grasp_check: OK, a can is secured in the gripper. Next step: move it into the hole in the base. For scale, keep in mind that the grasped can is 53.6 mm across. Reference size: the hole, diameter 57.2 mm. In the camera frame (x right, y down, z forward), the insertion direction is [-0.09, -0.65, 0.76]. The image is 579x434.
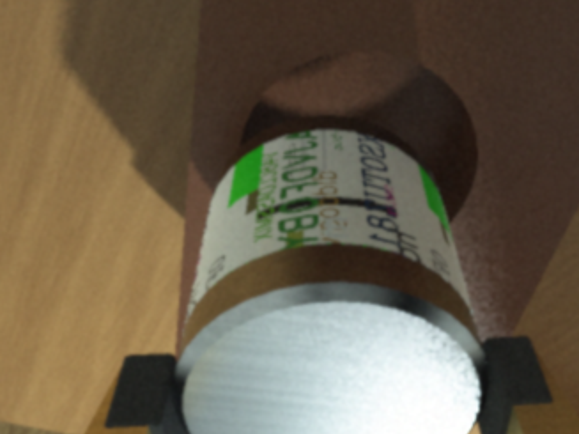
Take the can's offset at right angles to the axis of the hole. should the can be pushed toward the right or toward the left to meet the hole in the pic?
toward the right

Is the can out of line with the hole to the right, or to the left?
left

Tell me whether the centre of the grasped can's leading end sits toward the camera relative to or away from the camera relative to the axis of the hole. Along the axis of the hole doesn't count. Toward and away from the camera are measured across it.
Away

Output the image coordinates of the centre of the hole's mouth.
(359, 169)

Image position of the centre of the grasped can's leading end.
(327, 217)

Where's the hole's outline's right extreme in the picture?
(477, 160)

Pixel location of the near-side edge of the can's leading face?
(317, 120)

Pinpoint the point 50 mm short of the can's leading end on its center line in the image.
(333, 375)

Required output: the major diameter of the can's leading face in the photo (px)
211 px

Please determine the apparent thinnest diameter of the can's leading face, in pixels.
175 px

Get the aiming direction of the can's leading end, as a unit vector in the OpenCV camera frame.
[-0.08, -0.65, 0.76]

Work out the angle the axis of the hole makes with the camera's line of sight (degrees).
30.3°

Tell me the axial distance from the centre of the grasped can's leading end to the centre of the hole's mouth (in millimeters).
8.5 mm

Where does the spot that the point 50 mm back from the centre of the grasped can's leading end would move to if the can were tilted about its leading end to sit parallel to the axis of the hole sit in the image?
(334, 375)

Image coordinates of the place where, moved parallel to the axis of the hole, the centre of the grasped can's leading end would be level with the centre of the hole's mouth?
(326, 197)
